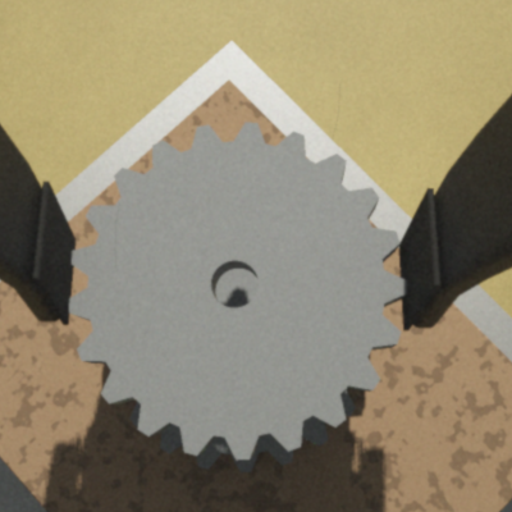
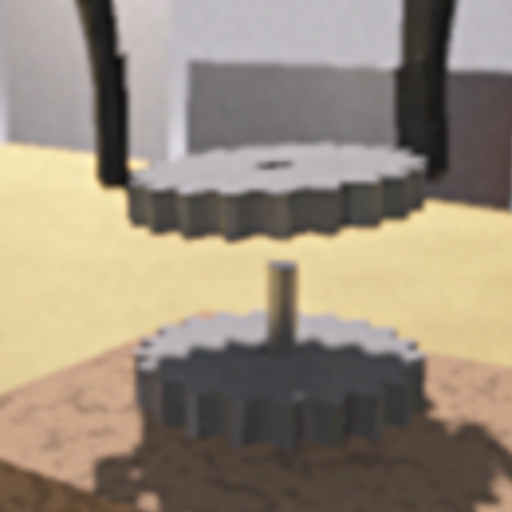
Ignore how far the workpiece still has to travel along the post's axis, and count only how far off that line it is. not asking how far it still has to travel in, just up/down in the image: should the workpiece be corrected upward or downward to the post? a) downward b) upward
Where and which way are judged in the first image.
a

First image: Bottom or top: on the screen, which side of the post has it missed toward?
top

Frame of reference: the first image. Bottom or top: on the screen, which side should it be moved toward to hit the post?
bottom

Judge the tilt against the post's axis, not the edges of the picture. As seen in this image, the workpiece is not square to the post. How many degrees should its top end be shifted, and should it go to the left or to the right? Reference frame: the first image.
4 degrees, to the right
